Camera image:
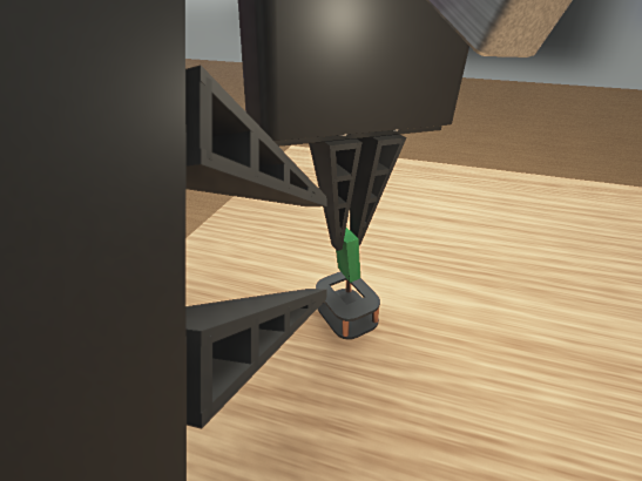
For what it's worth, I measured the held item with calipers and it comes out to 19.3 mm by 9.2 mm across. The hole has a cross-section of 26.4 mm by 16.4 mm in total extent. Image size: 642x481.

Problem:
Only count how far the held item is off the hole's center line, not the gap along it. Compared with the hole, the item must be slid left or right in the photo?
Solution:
Left
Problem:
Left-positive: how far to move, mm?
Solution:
2 mm
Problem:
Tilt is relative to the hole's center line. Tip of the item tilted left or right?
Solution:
Right
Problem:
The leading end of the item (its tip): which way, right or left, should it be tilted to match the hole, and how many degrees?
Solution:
Left, 4°
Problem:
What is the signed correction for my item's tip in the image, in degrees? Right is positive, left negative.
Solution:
-4°
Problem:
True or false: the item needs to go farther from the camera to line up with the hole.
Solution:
False
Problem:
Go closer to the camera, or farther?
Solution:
Closer.
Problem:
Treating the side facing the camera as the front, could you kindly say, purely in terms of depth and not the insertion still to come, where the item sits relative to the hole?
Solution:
Behind it
